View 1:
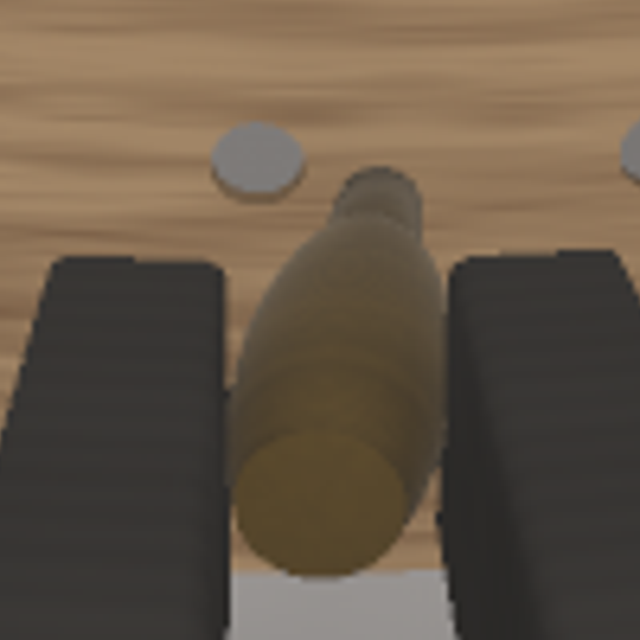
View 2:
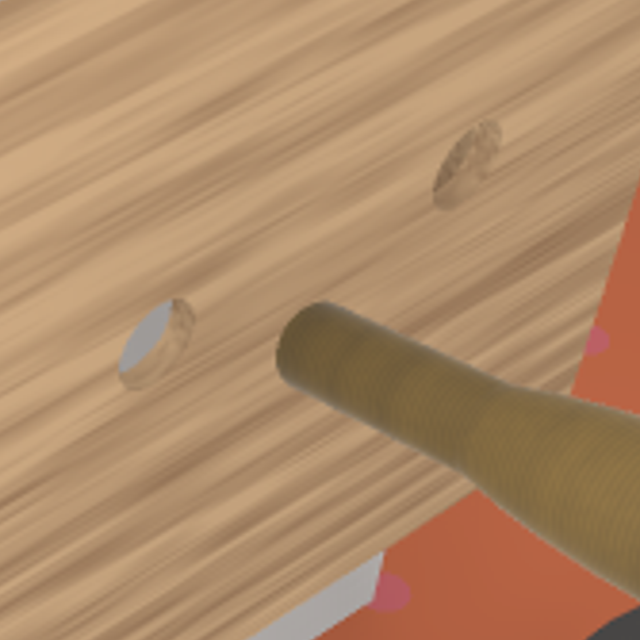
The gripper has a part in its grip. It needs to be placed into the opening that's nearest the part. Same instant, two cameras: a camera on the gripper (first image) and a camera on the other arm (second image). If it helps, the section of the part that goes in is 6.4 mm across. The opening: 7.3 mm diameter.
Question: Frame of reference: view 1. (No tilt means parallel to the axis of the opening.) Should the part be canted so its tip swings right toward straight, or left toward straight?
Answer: Left
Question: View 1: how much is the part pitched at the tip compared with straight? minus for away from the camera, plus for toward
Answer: -15°
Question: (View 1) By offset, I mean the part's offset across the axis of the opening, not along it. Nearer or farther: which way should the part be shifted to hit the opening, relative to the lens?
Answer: Nearer
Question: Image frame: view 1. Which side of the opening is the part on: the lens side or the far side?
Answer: the far side
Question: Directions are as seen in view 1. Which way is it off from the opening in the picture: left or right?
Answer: Right
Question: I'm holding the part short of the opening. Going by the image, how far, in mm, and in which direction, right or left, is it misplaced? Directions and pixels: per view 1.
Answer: 8.9 mm, right
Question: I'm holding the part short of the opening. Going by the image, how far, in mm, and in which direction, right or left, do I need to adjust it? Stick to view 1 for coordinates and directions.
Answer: 8.9 mm, left
